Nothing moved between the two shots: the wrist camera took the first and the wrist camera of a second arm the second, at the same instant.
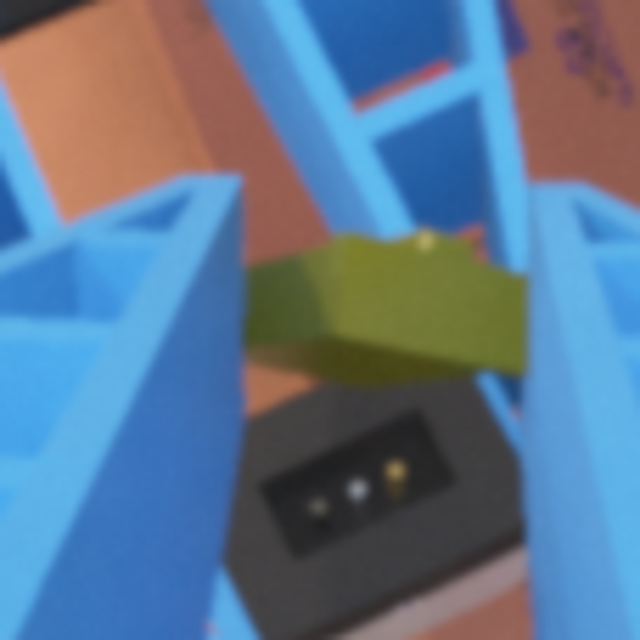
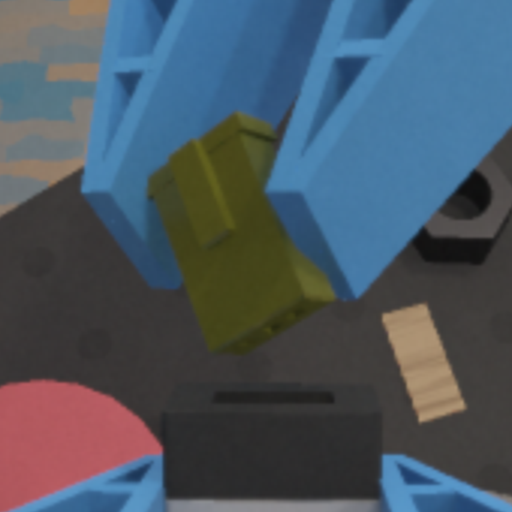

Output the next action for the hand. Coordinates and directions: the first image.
Tilt the held plug's back end 28° left and 18° farther from the camera, pivoting on its tip. Twist it 31° counterclockwise, as seen from its back end. Shift the held plug 3.0 mm right and 8.8 mm closer to the camera. Then slide it straight in.
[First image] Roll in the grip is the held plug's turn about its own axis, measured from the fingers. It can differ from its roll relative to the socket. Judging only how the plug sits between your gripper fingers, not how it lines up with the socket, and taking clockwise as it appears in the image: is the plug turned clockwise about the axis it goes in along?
Yes
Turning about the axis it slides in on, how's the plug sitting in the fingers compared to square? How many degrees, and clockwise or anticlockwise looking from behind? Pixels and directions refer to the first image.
6 degrees clockwise
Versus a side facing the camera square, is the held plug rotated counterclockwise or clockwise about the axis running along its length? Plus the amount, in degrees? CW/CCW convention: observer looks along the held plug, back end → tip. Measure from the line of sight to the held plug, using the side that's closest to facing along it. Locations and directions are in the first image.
20° clockwise
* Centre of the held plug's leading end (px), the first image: (288, 332)
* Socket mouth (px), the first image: (357, 483)
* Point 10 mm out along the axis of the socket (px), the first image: (352, 446)
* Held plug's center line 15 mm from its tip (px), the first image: (400, 313)
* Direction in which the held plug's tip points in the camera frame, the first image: [-0.54, 0.25, 0.80]
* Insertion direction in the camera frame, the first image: [-0.04, 0.50, 0.86]
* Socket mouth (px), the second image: (273, 397)
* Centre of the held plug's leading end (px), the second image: (273, 328)
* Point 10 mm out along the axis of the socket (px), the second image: (273, 302)
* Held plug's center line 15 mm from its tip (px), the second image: (221, 194)
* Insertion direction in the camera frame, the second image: [-0.01, 0.99, 0.11]
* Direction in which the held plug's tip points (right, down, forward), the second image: [0.37, 0.88, -0.30]
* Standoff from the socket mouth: 8.6 mm
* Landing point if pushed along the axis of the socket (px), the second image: (273, 416)
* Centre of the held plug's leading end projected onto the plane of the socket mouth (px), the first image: (296, 371)
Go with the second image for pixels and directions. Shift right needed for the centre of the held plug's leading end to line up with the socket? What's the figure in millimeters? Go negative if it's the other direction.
0.0
